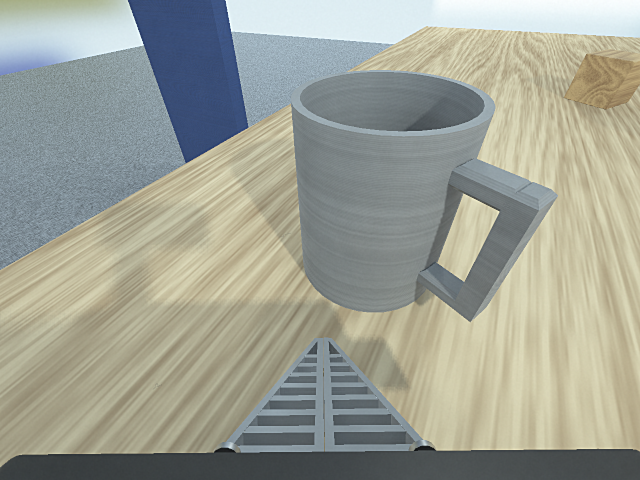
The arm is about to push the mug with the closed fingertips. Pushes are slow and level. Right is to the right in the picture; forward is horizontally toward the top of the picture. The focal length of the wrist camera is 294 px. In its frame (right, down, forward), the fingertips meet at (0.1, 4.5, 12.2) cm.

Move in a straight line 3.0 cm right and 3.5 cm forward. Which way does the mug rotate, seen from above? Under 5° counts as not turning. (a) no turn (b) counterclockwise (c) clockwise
b
